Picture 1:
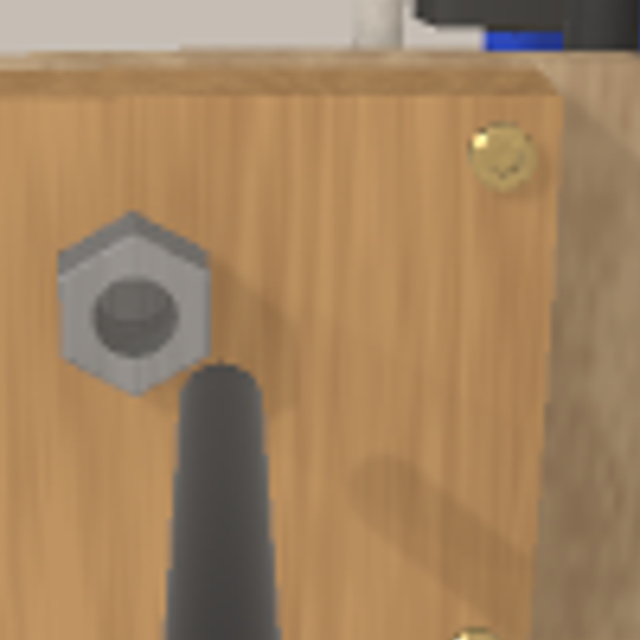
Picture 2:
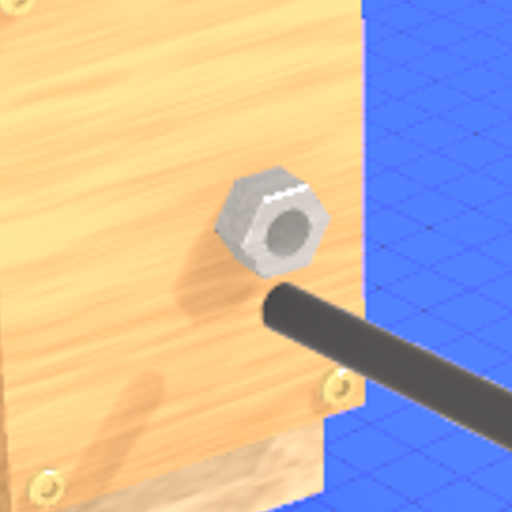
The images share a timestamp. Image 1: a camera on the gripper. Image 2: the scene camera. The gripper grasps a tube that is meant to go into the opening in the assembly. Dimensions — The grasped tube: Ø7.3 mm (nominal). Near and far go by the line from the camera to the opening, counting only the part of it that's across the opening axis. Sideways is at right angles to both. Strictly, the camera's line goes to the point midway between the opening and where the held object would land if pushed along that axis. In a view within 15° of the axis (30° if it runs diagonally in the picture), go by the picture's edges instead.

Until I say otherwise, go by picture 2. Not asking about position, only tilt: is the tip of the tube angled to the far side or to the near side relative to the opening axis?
near side
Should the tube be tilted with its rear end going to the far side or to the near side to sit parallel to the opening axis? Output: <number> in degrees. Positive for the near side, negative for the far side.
+2
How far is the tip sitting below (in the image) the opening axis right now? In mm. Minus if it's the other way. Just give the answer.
+9.2
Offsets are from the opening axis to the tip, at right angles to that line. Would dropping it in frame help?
No
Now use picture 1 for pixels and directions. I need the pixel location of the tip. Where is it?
(221, 403)
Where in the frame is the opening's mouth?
(135, 317)
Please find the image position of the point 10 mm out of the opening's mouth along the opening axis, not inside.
(137, 355)
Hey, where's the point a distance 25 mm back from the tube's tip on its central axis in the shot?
(221, 488)
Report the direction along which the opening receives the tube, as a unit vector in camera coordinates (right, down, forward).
[-0.06, -0.50, 0.86]
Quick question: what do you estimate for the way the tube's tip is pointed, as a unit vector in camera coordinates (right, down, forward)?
[0.00, -0.41, 0.91]
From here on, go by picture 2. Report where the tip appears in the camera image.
(280, 306)
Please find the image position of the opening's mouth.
(287, 233)
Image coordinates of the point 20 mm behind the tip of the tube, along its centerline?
(374, 353)
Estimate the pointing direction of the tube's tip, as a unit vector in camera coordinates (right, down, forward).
[-0.49, -0.30, 0.82]
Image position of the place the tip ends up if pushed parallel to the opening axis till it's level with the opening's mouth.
(254, 288)
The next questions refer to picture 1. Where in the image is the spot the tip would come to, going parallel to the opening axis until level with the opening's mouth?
(216, 377)
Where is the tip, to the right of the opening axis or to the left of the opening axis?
right
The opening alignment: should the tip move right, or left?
left
